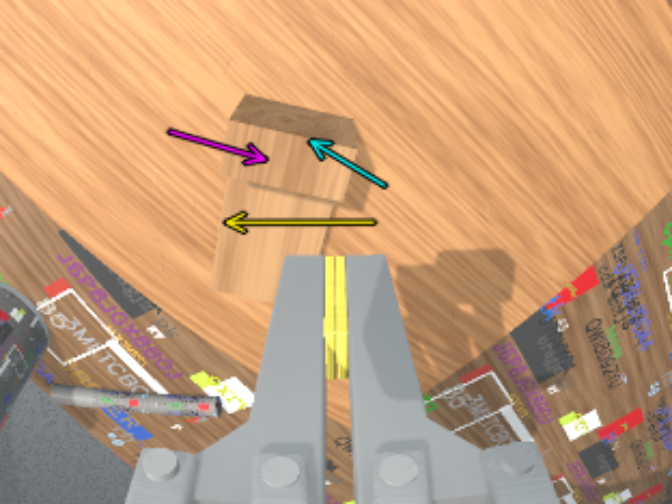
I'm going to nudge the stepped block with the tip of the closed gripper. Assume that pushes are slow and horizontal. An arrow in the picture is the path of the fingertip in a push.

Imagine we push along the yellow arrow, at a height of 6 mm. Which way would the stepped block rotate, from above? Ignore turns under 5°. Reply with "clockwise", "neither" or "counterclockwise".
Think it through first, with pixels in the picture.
The push goes from (373, 222) to (227, 222).
In the picture, it goes mostly left.
The center of mass is at (281, 187). Projected to the push's height, it's at (282, 181).
The push's line passes below the center of mass.
Pushing left, below the center of mass, turns it clockwise.
Answer: clockwise
